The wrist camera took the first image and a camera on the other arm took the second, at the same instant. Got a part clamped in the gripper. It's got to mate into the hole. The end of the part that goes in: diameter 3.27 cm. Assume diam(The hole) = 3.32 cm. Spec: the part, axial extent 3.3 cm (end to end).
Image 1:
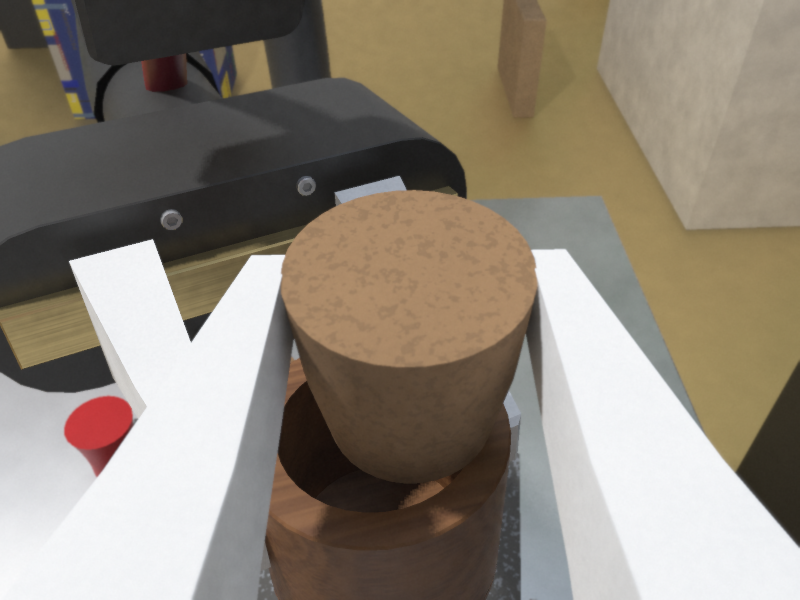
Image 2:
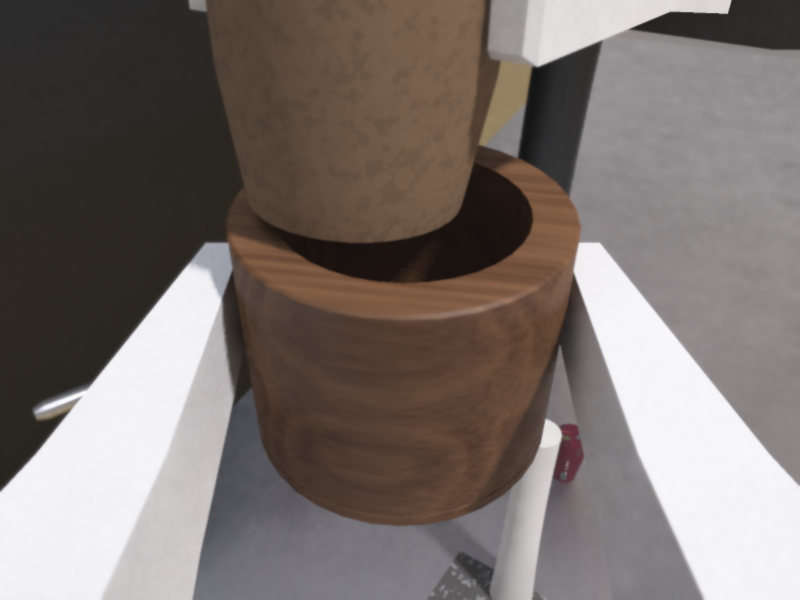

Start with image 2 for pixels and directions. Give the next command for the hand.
Tilt the part's tail end 3 degrees to the left and 5 degrees toward the viewer, pivoting on its leading end. Move the part 0.0062 m to the right and 0.0011 m toward the viewer. Then slide it straight in.
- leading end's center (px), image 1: (410, 410)
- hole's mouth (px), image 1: (375, 425)
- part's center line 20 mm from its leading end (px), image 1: (409, 330)
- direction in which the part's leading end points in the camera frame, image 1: [0.02, 0.71, 0.70]
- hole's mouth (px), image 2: (403, 207)
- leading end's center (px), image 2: (355, 193)
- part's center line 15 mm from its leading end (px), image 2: (357, 75)
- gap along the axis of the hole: 0.0015 m
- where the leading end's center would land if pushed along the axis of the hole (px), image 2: (356, 203)
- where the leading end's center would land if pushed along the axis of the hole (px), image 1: (410, 416)
